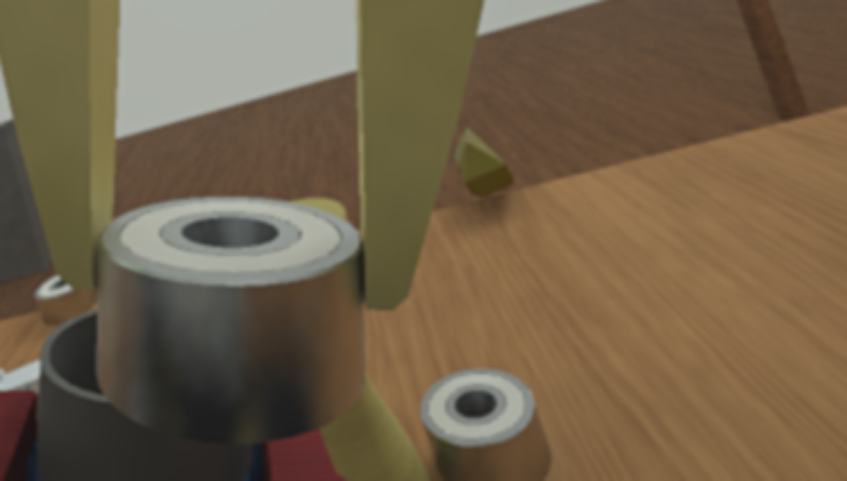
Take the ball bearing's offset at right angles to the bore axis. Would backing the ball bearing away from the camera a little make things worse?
No
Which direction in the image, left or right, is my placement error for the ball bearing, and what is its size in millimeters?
Right, 10.4 mm
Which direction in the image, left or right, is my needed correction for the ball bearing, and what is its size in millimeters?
Left, 10.4 mm
